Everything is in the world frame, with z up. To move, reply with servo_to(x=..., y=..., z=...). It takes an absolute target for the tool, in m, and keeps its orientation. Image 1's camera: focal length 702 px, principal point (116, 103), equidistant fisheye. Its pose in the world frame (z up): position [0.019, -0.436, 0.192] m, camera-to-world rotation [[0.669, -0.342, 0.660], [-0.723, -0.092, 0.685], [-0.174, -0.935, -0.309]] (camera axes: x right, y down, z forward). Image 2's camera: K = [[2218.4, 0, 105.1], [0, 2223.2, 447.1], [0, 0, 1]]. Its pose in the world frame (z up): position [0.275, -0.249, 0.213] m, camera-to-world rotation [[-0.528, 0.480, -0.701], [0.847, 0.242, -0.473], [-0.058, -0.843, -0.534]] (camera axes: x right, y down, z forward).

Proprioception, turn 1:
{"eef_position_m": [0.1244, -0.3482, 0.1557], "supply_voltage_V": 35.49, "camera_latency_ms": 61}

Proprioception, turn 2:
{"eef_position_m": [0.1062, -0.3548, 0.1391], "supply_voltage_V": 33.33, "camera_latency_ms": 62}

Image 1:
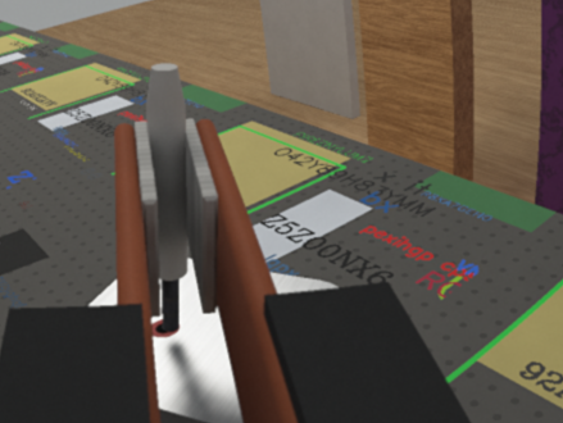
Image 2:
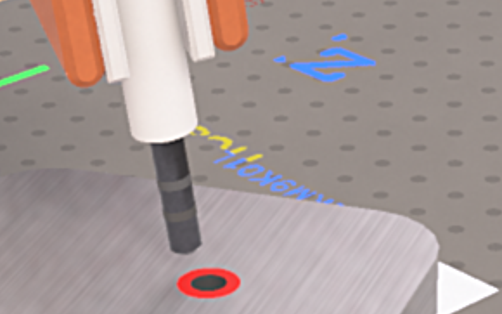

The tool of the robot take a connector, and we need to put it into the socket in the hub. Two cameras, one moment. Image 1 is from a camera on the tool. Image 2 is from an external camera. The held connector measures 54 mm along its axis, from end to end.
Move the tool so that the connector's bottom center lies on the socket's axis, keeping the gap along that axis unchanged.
servo_to(x=0.1079, y=-0.3513, z=0.1391)

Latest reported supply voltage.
33.33 V
